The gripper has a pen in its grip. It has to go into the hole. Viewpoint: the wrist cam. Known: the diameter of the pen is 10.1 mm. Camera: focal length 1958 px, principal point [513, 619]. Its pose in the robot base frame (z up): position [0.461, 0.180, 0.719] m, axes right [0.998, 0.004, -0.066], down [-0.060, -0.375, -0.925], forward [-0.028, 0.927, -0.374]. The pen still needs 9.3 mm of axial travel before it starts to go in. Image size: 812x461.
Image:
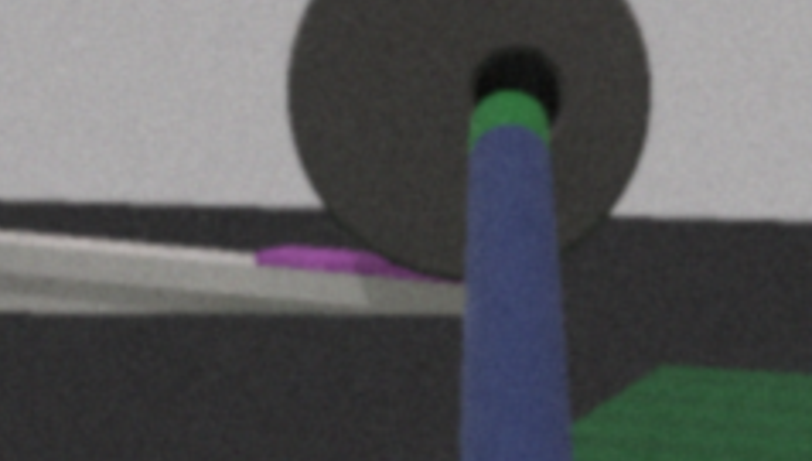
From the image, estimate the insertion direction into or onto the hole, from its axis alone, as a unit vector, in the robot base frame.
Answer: [0.00, 1.00, -0.07]

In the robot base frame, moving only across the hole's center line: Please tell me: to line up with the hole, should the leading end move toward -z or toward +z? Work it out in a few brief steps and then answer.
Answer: Move to the right ≈ 1.0 mm, along [1.00, 0.00, -0.07]
Move toward the bottom of the picture ≈ -2.9 mm, along [-0.07, -0.07, -1.00]
z: 1.0 × -0.07 + -2.9 × -1.0 = 2.8 mm
Answer: +z

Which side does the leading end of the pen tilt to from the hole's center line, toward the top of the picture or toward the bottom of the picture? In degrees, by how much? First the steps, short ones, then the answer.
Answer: Leading end at [509, 128]
50 mm back along its center line: [512, 278]
If it were straight, that would be at [504, 163]
The difference has a component of 117.1 px toward the bottom of the picture
At about 9.6 px/mm, that's 117.1 / 9.6 = 12.2 mm
Its rear end leans asin(12.2 / 50) = 14° that way, so its leading end points toward the top of the picture
Answer: Up, 14°

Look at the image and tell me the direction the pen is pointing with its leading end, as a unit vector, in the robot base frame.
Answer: [0.00, 0.98, 0.18]

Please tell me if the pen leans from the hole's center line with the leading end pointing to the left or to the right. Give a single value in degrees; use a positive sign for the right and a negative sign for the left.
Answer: -1

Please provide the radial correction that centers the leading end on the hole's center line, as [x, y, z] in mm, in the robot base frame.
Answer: [1.2, 0.2, 2.8]

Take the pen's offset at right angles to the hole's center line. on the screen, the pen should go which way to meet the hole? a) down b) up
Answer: b

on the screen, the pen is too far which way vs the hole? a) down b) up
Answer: a
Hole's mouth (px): [517, 100]
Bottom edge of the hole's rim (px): [517, 145]
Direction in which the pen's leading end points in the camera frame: [-0.01, -0.53, 0.85]
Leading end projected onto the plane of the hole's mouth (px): [509, 123]
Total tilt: 14°
